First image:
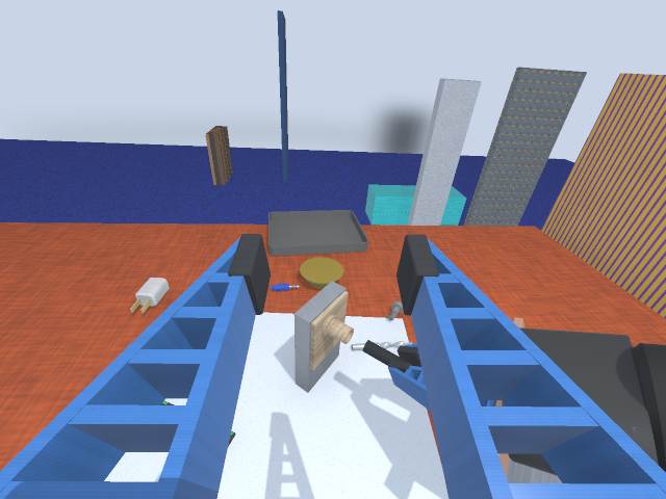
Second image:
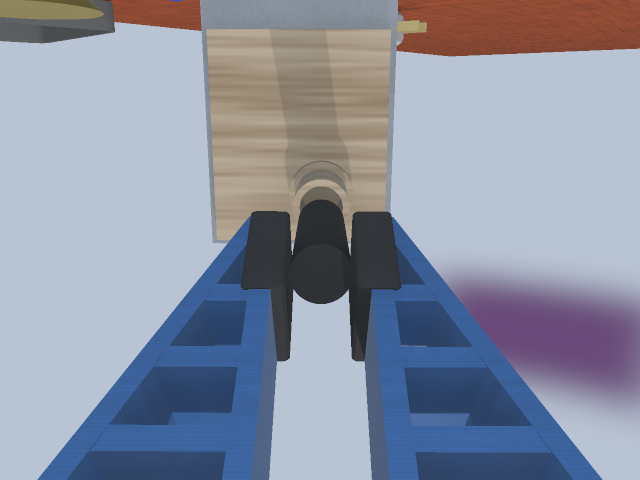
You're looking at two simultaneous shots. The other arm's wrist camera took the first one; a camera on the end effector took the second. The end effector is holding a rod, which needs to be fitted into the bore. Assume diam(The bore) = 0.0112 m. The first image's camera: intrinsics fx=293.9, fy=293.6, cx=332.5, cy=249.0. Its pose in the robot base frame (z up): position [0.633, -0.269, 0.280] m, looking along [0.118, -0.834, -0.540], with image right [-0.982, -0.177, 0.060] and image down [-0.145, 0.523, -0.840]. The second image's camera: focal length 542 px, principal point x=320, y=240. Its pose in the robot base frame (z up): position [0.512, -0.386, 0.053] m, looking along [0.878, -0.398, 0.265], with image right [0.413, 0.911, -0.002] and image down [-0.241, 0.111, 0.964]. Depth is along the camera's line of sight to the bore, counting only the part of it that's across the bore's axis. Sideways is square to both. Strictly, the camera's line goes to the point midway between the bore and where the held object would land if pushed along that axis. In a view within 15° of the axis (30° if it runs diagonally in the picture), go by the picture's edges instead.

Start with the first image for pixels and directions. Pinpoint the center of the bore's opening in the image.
x=349, y=336
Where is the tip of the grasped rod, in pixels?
x=366, y=345
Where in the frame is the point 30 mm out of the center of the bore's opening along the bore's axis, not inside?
x=380, y=354
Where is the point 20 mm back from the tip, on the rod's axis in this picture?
x=387, y=358
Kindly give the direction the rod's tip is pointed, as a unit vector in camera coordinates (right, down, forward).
[-0.82, -0.34, 0.45]
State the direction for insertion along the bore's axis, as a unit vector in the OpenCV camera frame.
[-0.82, -0.35, 0.45]
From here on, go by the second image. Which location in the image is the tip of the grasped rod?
x=321, y=221
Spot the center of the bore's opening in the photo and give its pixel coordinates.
x=321, y=207
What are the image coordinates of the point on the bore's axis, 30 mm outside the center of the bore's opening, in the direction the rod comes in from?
x=321, y=238
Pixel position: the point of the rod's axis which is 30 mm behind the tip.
x=321, y=262
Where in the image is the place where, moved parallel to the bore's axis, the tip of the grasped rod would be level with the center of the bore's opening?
x=321, y=207
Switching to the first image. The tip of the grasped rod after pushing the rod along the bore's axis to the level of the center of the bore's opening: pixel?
x=349, y=336
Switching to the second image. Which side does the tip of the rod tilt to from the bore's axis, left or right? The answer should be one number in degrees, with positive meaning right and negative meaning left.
0
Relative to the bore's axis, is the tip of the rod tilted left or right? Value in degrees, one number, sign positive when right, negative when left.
0
